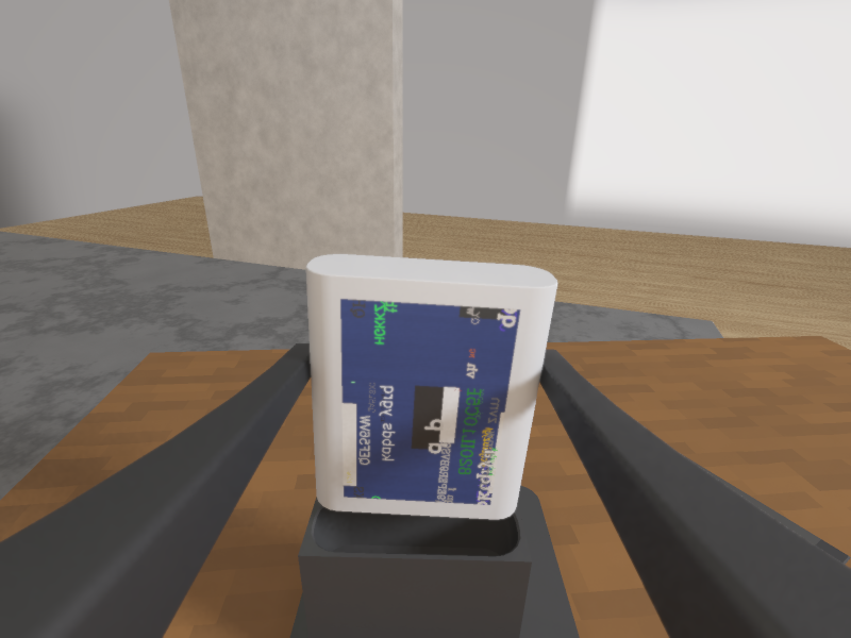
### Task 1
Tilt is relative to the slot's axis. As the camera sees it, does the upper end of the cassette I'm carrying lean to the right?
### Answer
Yes
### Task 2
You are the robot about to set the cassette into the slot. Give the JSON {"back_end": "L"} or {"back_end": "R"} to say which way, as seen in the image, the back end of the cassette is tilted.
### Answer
{"back_end": "R"}
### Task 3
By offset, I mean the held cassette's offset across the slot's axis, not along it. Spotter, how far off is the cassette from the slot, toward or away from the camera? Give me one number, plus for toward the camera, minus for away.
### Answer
-3.0 mm
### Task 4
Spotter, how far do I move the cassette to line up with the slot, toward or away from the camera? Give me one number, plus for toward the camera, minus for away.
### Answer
+3.0 mm
